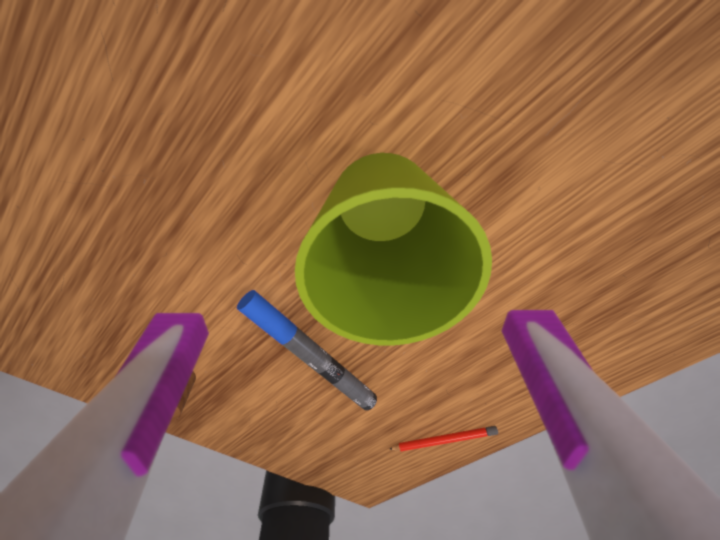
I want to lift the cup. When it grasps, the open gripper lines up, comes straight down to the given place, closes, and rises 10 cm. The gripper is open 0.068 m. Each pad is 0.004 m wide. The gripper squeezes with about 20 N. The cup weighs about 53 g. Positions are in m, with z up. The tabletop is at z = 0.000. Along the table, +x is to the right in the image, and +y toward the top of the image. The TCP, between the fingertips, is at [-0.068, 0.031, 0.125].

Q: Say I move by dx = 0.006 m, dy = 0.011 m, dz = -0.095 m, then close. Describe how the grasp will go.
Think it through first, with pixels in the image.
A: Open fingertips: [287, 143] and [447, 143]
Their height above the table: 0.029 m
Way in: clear.
The fingers overlap it by 0.042 m from their tips.
They meet a corner or a slope.
That's too steep for friction to hold.
Answer: It slips out as the fingers close.

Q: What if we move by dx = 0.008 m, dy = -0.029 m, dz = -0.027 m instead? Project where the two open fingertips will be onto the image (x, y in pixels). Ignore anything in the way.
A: [280, 325] and [481, 324]

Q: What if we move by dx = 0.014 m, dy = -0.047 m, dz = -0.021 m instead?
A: [299, 376] and [490, 374]

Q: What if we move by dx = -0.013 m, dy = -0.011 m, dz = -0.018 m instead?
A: [191, 305] and [428, 303]
